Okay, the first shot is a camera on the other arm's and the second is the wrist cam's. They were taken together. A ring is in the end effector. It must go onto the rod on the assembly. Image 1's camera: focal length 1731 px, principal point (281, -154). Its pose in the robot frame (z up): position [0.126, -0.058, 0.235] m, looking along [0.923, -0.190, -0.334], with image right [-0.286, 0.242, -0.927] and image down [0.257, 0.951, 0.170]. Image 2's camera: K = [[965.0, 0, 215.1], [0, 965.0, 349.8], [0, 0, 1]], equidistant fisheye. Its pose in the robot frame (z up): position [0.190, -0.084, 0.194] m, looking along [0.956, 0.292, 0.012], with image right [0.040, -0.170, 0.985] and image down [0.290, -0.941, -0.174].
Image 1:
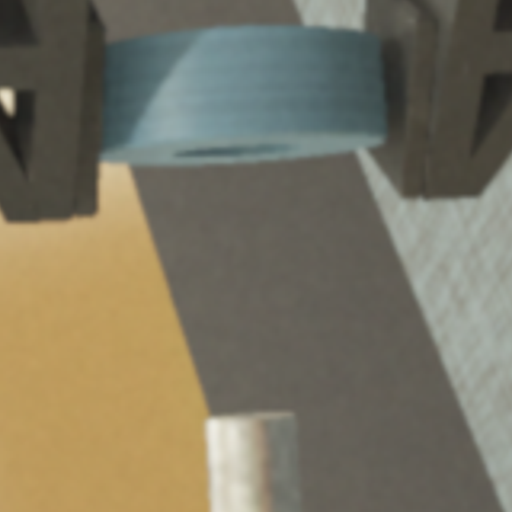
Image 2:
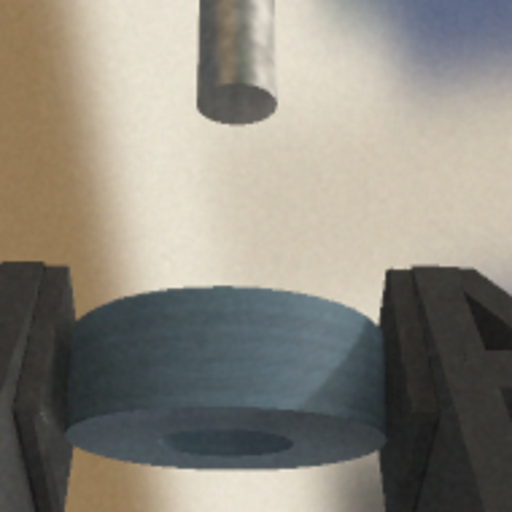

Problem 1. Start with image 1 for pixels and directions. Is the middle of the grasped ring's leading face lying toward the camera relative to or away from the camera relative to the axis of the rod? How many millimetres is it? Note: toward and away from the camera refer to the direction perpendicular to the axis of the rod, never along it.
Away, 2 mm

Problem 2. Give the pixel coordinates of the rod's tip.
(250, 416)

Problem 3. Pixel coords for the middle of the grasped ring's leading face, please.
(237, 151)

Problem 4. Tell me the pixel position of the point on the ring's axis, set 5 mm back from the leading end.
(233, 88)

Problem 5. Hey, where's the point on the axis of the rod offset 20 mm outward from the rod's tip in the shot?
(234, 153)

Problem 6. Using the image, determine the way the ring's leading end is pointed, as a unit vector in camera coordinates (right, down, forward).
[0.06, 0.97, -0.25]

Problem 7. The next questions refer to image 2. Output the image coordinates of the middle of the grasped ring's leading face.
(227, 339)

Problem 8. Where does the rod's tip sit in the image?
(236, 104)

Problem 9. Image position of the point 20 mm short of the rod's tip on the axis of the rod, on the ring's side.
(235, 330)

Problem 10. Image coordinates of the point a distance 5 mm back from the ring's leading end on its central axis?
(226, 402)

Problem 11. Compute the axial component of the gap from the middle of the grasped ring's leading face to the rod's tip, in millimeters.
20 mm

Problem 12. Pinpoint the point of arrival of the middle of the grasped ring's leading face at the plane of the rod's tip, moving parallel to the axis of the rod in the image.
(229, 113)

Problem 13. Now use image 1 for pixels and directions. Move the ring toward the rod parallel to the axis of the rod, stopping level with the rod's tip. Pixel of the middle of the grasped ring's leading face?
(253, 415)

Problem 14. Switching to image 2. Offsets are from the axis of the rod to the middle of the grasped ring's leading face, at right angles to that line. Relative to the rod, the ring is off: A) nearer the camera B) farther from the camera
B

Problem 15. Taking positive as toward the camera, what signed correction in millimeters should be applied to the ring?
+1 mm
